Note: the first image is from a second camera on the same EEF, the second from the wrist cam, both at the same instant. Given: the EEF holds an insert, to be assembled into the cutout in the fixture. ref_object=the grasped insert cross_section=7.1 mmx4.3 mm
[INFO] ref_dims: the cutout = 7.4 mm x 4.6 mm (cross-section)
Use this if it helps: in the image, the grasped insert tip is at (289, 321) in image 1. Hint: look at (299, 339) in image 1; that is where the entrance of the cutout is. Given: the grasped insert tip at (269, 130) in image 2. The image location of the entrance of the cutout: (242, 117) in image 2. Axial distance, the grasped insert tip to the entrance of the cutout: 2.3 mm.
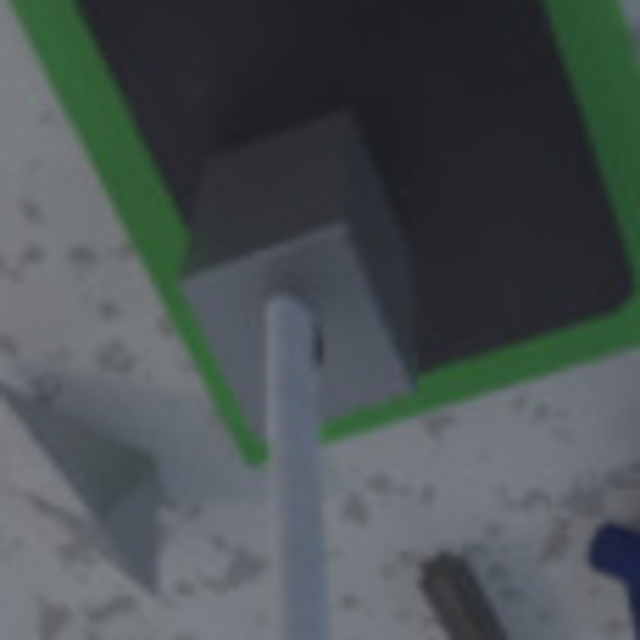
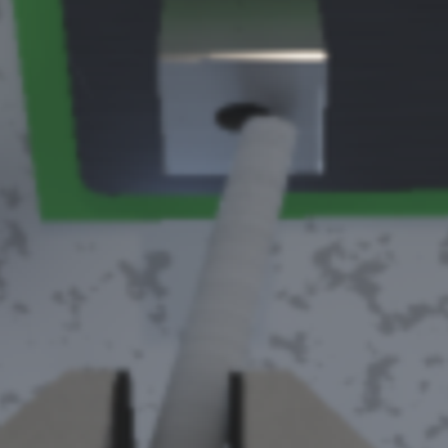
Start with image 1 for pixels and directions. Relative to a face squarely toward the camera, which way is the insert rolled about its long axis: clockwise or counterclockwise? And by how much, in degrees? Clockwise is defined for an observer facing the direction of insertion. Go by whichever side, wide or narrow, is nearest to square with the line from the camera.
20 degrees counterclockwise
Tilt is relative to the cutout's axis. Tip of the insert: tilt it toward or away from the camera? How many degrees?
Away, 9°
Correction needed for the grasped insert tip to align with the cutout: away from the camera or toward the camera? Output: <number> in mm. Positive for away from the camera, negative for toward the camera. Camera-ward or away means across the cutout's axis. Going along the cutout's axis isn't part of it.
3
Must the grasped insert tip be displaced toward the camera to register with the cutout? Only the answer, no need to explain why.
no
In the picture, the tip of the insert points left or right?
left
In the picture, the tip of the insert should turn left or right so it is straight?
right
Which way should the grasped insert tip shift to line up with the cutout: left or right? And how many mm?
1 mm right
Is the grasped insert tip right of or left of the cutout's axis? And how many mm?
1 mm left
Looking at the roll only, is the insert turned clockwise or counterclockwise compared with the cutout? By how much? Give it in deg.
1 degree clockwise
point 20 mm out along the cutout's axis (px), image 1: (290, 448)
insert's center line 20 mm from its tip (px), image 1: (294, 458)
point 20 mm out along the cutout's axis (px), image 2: (244, 207)
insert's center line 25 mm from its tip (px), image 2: (239, 248)
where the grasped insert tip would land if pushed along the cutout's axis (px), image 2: (269, 120)
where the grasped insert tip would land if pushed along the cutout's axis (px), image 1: (290, 310)
